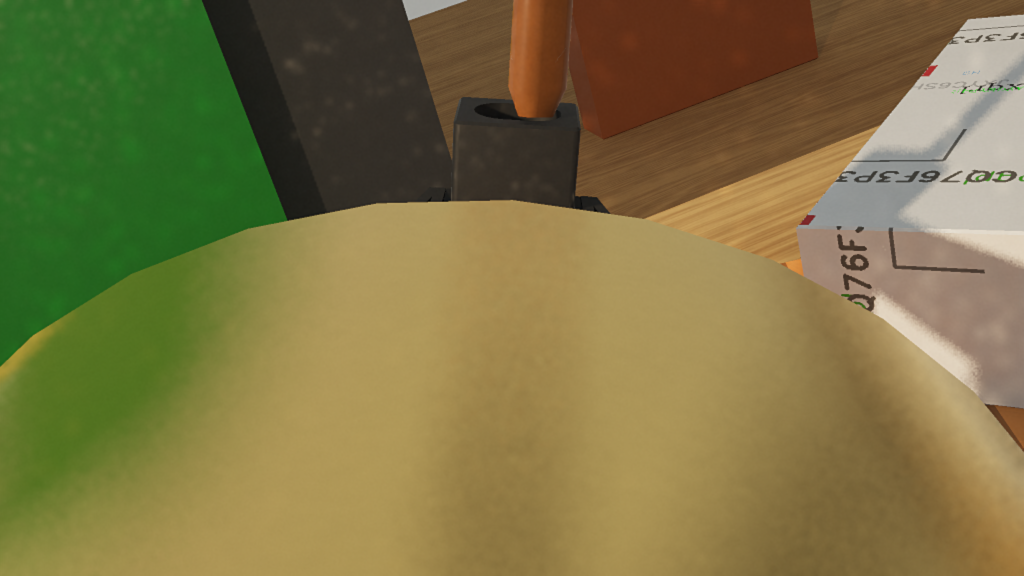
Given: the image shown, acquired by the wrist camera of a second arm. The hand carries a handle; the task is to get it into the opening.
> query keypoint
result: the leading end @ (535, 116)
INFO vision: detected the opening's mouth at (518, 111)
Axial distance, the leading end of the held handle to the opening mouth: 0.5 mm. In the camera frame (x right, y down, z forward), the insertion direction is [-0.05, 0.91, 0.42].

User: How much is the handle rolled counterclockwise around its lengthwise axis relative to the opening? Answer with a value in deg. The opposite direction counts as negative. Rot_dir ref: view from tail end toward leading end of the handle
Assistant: 41
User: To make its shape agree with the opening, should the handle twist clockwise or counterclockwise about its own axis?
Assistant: Clockwise
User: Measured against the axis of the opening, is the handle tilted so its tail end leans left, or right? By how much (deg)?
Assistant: 0 degrees
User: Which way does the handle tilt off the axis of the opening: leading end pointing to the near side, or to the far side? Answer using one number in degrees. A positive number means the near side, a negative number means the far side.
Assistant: 10
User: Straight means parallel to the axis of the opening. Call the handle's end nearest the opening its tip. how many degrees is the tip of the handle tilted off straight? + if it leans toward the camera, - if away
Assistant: +10°
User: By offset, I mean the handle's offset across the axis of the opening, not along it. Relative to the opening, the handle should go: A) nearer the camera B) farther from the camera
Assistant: B
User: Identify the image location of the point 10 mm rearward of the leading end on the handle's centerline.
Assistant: (540, 43)
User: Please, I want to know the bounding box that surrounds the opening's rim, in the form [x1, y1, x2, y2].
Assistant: [474, 102, 561, 121]
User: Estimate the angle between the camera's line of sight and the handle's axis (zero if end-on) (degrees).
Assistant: 84 degrees
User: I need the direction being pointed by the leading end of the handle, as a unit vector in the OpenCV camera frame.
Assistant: [-0.06, 0.96, 0.26]
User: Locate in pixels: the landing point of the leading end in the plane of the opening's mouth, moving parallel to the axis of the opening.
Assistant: (535, 119)
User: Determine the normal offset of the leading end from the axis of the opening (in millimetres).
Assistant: 4.5 mm
